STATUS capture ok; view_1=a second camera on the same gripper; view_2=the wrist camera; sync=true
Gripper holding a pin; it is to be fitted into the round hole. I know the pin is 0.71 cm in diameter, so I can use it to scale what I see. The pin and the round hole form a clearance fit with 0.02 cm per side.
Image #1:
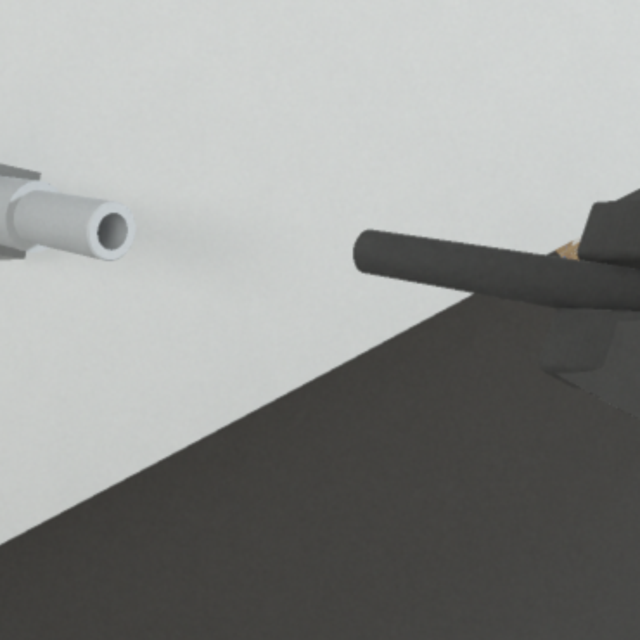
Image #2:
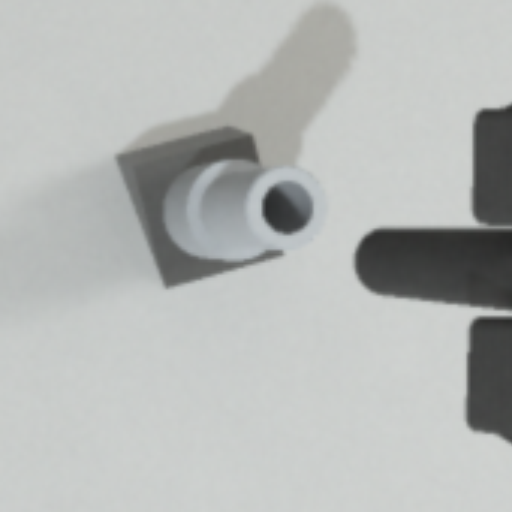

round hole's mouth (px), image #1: [112, 231]
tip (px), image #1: [364, 250]
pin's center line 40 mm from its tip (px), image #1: [590, 288]
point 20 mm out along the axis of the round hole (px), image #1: [175, 243]
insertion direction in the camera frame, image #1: [-0.81, -0.16, 0.56]
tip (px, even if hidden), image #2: [384, 261]
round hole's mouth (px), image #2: [287, 207]
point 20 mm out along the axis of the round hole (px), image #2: [328, 205]
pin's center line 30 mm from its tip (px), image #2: [502, 268]
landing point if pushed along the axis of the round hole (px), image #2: [249, 252]
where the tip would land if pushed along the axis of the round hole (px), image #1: [144, 214]

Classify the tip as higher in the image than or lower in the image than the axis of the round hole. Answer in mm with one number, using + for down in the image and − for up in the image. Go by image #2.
6.2

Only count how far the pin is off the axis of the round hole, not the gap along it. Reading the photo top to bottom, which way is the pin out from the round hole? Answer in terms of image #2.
Toward the bottom

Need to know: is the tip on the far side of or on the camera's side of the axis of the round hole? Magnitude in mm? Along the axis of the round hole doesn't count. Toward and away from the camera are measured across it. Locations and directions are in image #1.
far side, 7.0 mm

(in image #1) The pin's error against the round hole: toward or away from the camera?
Away

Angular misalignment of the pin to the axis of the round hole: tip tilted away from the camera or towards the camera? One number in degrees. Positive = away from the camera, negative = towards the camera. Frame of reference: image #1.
1.0

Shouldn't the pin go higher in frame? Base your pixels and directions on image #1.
No

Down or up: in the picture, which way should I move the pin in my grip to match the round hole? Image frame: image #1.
down
